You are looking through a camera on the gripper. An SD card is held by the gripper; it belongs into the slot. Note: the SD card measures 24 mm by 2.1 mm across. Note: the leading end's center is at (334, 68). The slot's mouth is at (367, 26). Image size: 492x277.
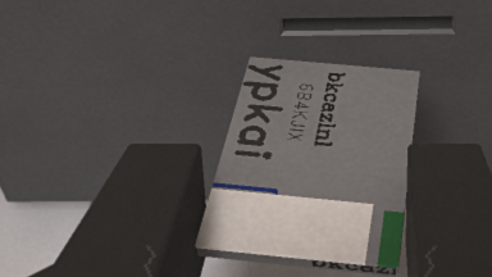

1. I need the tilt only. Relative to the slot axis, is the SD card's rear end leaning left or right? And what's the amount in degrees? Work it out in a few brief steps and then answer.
Leading end at (334, 68)
30 mm back along its center line: (298, 247)
If it were straight, that would be at (328, 248)
The difference has a component of 30.2 px left
At about 8.44 px/mm, that's 30.2 / 8.44 = 3.6 mm
Its rear end leans asin(3.6 / 30) = 7° that way, so its leading end points right
Answer: left, 7°
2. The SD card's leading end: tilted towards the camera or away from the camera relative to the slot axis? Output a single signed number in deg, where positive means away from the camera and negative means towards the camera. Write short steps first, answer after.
Leading end at (334, 68)
30 mm back along its center line: (298, 247)
If it were straight, that would be at (328, 248)
The difference has a component of 0.8 px away from the camera
At about 4.78 px/mm, that's 0.8 / 4.78 = 0.2 mm
Its rear end leans asin(0.2 / 30) = 0° that way
Answer: 0
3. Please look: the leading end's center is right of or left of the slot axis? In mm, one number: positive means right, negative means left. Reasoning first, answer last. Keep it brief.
Leading end at (334, 68), slot at (367, 26)
Gap along the axis ≈ 6.0 mm
Pushed straight in, it lands at (335, 38)
Its miss has a component of 31.8 px left
Scale that way ≈ 6.93 px/mm
Offset = 31.8 / 6.93 = 4.6 mm
Answer: -4.6
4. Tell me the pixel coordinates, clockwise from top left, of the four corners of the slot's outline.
(282, 20), (453, 18), (452, 31), (283, 33)
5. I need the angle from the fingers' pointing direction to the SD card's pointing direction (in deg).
22°
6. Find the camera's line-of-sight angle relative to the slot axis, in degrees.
43°
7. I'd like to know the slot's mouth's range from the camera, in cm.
13.5 cm
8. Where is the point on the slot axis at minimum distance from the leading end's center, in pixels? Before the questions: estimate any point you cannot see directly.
(367, 55)
